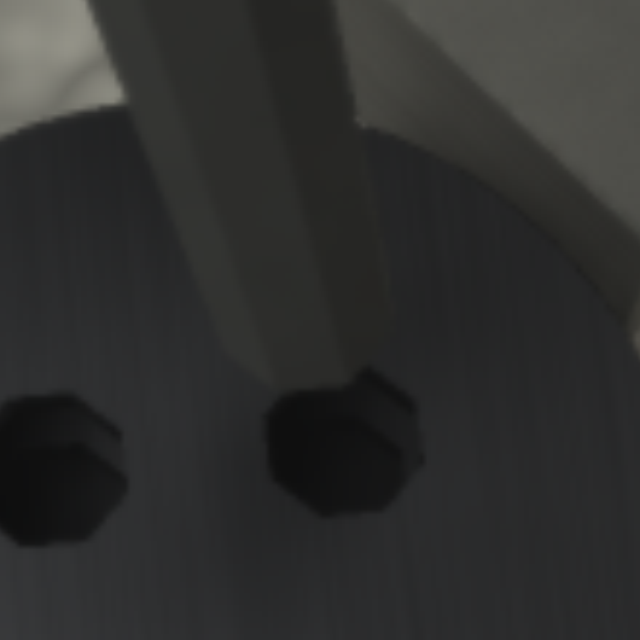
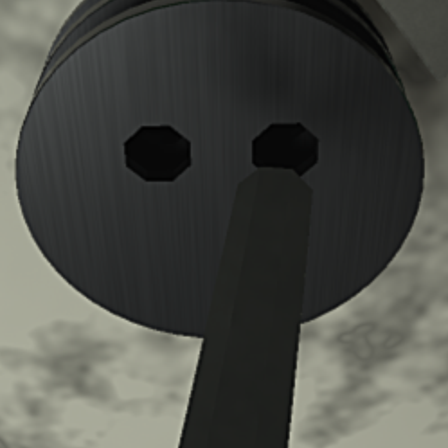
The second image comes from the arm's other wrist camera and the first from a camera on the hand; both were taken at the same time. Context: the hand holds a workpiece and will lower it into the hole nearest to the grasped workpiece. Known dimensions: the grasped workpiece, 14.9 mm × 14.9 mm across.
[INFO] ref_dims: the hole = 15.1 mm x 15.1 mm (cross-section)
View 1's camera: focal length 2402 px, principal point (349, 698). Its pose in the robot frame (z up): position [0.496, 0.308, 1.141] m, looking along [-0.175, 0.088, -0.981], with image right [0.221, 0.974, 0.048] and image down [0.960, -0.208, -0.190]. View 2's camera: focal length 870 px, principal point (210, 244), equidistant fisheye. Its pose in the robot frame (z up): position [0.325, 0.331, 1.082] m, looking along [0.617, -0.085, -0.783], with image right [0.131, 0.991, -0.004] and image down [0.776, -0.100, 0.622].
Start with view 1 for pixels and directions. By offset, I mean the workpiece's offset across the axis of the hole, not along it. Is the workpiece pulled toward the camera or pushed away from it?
pushed
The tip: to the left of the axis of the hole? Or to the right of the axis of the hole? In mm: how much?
Left, 4.8 mm
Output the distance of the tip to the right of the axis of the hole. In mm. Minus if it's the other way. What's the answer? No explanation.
-4.8
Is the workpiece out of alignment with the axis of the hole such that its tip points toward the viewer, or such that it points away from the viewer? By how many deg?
Toward, 1.4 deg
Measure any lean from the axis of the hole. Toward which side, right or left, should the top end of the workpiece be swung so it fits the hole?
right
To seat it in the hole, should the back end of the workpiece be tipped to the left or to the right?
right
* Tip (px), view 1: (306, 309)
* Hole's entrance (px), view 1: (343, 439)
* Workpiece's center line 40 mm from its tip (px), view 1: (243, 92)
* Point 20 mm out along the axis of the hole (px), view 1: (354, 373)
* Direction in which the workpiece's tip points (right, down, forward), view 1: [0.10, 0.23, 0.97]
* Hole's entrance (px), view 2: (285, 151)
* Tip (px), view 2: (274, 200)
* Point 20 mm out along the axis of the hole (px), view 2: (291, 203)
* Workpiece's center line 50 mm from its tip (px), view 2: (247, 373)
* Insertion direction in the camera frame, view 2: [0.00, -0.62, 0.78]
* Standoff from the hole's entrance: 25.2 mm
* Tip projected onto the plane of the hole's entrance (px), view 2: (268, 134)
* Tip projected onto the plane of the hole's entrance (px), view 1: (298, 399)
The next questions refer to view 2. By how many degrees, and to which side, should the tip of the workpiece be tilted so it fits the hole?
7.5° to the left
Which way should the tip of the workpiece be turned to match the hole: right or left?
Left
